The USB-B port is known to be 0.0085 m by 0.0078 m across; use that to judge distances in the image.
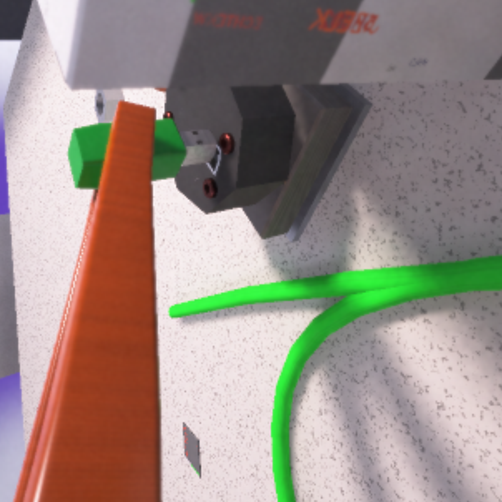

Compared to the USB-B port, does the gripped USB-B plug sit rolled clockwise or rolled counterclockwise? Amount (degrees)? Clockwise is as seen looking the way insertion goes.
Unclear from this view: probably between 24° clockwise and 5° counterclockwise. A closer look or another angle would help.

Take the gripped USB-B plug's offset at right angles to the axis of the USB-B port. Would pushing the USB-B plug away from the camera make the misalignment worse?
No

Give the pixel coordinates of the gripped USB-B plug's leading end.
[209, 144]

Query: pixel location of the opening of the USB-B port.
[211, 153]

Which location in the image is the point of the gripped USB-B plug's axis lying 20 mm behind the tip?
[148, 150]

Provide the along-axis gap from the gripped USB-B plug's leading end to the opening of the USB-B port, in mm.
3

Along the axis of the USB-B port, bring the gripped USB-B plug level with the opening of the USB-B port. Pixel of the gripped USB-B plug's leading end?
[218, 143]

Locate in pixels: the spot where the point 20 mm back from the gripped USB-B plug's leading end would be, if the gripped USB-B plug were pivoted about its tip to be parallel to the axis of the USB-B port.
[148, 150]
